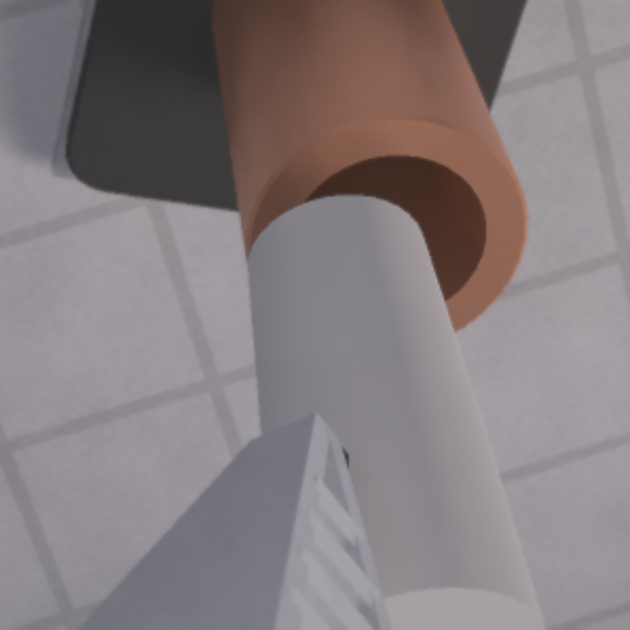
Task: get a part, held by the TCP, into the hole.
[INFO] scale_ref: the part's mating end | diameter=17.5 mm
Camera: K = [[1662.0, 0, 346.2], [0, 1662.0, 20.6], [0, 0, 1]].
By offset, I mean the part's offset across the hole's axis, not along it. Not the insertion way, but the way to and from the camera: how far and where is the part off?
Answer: 3.2 mm too close to the camera
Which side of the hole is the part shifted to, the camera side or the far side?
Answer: The camera side, 3.2 mm.
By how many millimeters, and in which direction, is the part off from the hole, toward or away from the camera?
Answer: 3.2 mm toward the camera
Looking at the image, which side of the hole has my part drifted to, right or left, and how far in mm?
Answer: Left, 4.9 mm
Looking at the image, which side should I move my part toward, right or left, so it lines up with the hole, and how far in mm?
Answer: Right, 4.9 mm
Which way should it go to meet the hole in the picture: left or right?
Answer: Right
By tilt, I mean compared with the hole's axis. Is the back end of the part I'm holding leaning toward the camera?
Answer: No.
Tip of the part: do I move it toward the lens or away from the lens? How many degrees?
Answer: Away from the lens, 12°
